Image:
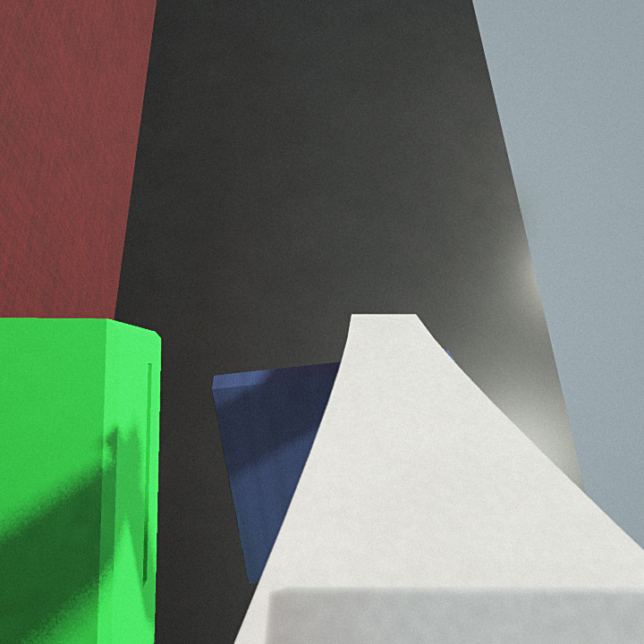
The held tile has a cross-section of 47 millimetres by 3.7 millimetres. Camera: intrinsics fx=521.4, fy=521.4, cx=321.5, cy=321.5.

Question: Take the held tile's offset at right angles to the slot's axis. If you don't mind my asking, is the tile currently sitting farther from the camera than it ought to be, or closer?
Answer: closer
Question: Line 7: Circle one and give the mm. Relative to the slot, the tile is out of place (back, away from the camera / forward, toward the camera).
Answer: Forward, toward the camera, 23.3 mm
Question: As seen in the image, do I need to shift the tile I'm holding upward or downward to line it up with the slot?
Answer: upward
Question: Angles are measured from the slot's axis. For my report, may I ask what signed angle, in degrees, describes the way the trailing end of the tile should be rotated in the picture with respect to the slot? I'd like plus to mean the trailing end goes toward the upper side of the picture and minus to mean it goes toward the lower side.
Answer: -6°
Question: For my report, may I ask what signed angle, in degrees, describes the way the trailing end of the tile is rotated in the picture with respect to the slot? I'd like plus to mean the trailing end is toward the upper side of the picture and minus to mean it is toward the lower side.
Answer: +6°
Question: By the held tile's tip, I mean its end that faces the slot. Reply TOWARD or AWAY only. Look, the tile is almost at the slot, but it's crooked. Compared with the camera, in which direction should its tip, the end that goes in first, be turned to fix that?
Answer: TOWARD
